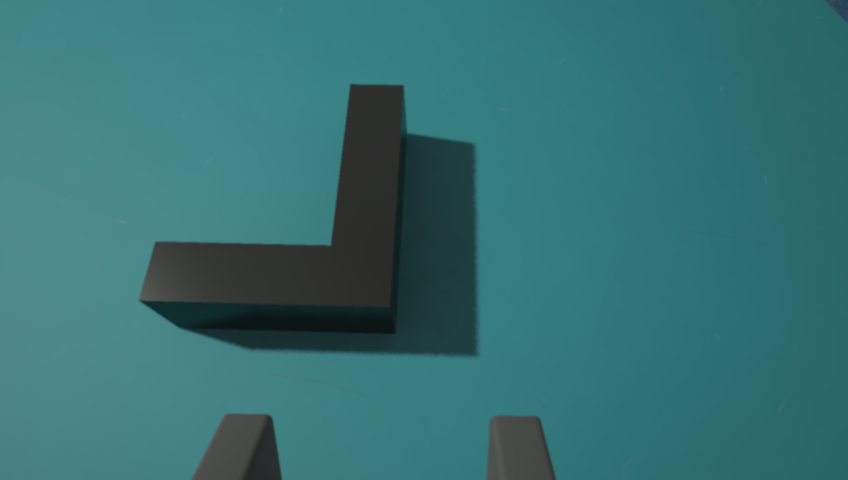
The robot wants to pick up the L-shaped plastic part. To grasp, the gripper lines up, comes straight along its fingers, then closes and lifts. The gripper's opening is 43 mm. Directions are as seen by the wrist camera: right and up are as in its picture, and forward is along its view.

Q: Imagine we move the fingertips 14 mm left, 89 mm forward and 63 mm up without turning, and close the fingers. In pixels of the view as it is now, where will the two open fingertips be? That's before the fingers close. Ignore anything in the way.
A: (305, 191) and (420, 191)

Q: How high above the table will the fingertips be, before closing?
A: 34 mm

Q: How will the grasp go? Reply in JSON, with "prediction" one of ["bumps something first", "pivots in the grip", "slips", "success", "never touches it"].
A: {"prediction": "success"}

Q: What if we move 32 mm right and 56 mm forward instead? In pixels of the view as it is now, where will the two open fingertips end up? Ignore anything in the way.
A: (430, 381) and (568, 382)

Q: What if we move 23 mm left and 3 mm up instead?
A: (167, 438) and (374, 440)

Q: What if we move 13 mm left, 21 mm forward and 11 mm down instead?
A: (250, 464) and (424, 465)
